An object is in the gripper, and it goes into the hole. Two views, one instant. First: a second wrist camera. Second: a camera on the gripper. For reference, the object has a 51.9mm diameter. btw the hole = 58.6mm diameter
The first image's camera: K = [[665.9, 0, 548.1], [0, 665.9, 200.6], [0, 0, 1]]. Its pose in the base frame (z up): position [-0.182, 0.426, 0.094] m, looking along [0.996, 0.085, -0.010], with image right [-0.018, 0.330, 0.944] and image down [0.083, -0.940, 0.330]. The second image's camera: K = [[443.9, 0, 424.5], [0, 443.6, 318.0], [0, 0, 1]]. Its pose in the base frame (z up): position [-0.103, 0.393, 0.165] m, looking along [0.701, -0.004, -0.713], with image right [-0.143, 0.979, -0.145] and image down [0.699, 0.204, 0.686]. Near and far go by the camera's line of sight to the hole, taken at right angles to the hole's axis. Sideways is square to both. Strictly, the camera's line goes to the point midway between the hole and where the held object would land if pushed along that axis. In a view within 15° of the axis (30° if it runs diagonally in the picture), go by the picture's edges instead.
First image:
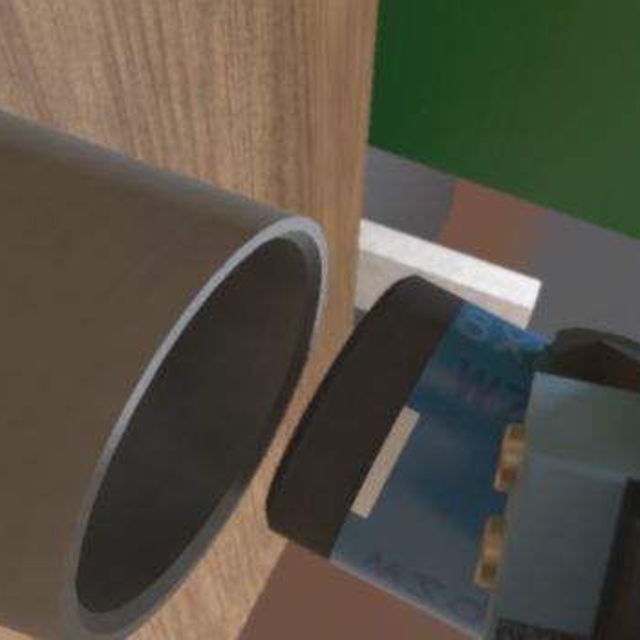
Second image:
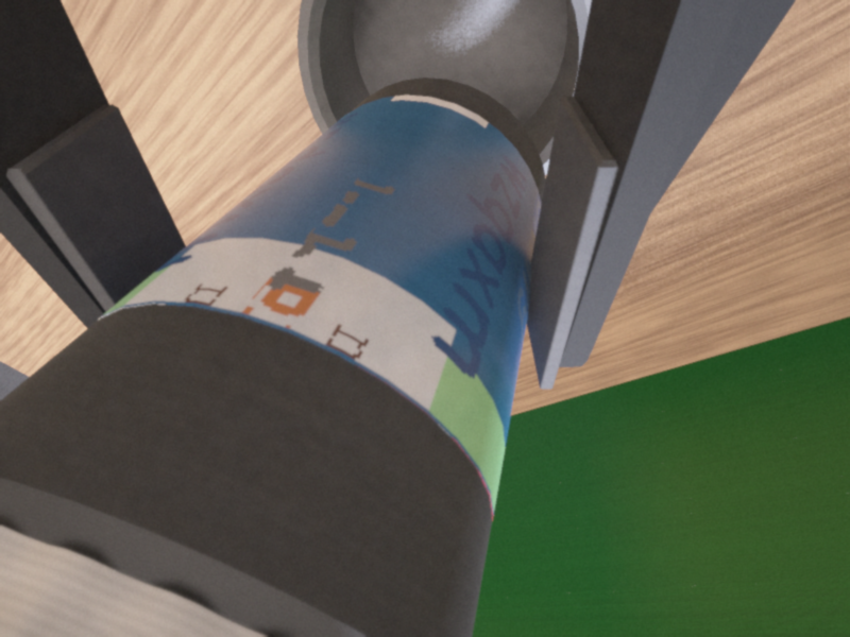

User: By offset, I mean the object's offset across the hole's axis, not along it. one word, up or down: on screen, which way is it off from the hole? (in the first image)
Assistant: up

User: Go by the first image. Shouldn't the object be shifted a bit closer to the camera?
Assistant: Yes

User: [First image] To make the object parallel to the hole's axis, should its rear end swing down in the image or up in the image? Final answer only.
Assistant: Up

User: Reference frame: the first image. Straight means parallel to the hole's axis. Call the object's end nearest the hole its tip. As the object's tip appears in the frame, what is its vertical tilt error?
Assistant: Tip tilted up
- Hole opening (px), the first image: (228, 413)
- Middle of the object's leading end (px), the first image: (342, 389)
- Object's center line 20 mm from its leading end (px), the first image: (434, 436)
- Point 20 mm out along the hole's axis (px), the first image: (345, 454)
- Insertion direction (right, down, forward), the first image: [-0.94, -0.33, 0.01]
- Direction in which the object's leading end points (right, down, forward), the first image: [-0.89, -0.45, 0.02]
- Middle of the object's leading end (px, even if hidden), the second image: (436, 194)
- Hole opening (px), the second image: (443, 80)
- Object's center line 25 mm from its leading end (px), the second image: (404, 251)
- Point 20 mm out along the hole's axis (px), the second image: (431, 111)
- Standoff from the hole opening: 11.6 mm
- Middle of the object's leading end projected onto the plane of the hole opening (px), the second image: (442, 172)
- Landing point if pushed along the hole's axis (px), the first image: (286, 369)
